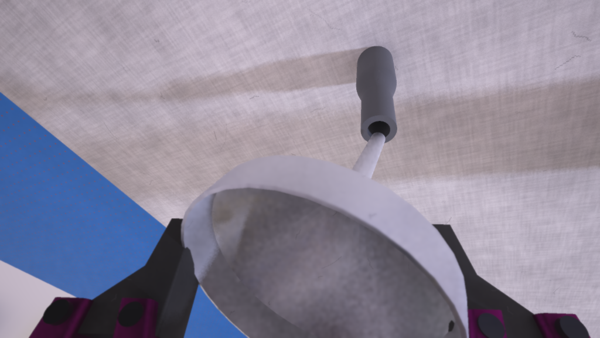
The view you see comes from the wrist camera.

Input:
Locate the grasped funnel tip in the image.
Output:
(378, 138)
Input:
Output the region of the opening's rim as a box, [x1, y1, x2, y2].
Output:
[367, 120, 390, 139]
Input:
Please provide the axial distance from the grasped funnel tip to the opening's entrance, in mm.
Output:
4.0 mm
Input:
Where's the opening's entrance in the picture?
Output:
(378, 130)
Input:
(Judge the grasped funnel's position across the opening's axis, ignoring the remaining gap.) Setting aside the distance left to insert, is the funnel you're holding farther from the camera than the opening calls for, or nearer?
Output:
Farther
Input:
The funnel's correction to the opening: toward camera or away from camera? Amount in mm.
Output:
Toward camera, 1.7 mm.
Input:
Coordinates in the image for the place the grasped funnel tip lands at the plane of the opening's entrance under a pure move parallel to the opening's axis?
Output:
(377, 133)
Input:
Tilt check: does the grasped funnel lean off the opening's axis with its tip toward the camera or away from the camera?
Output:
Away
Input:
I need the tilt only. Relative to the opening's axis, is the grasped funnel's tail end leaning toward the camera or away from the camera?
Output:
Toward
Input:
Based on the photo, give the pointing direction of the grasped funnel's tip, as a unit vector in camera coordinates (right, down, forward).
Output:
[0.42, -0.50, 0.76]
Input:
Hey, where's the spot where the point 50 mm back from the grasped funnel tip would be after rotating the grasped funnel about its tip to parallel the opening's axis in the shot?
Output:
(383, 233)
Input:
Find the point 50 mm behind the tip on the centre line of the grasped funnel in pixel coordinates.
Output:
(345, 206)
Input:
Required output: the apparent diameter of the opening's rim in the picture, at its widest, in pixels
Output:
23 px
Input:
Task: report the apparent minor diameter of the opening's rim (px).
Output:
18 px
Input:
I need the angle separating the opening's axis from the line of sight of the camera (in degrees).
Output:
35°
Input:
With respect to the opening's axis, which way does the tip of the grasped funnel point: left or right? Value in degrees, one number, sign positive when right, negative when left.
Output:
12
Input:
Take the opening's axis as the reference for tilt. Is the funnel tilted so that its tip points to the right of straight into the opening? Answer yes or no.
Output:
yes
